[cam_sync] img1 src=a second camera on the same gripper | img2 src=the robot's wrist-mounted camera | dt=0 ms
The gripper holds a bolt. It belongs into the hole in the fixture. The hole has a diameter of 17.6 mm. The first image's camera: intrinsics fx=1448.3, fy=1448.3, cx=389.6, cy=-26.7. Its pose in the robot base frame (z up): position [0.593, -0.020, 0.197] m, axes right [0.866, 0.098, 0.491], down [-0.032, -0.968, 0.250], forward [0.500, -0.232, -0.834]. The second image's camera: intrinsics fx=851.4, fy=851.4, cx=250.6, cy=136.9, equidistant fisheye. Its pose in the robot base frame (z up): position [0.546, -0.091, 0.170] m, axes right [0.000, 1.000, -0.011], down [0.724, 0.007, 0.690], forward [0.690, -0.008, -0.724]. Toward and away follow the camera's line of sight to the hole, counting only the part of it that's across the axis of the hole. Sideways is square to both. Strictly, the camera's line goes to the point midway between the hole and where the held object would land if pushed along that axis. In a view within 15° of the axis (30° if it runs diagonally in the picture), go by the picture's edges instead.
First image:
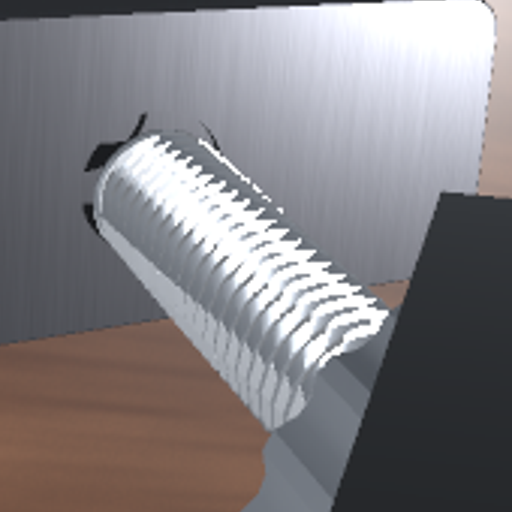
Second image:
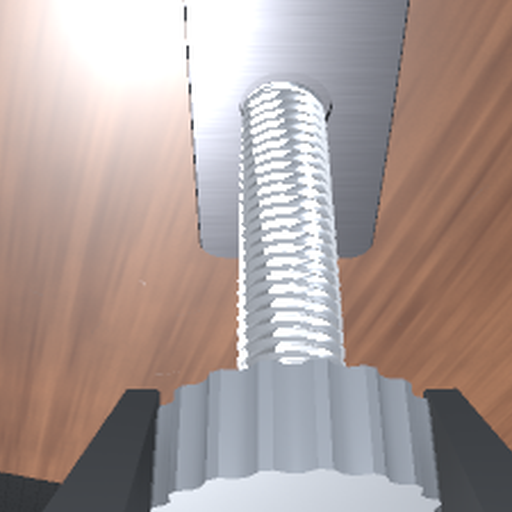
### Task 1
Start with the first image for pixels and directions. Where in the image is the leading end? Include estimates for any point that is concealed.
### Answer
[156, 190]
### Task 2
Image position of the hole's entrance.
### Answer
[153, 181]
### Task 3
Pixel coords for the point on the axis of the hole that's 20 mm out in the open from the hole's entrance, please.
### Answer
[220, 251]
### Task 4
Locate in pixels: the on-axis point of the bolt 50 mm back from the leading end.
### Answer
[359, 399]
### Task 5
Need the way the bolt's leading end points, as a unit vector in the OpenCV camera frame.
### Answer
[-0.49, -0.24, 0.84]
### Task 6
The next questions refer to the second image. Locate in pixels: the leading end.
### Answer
[283, 111]
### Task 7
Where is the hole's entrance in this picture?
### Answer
[286, 107]
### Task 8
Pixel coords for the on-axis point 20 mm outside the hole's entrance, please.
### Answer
[288, 183]
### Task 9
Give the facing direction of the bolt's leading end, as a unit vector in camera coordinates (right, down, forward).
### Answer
[0.00, -0.69, 0.72]
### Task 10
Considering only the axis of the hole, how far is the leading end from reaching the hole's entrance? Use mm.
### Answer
1.2 mm
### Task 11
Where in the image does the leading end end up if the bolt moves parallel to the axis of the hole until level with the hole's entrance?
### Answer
[283, 106]
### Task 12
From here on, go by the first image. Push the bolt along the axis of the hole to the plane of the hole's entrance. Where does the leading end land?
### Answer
[152, 186]
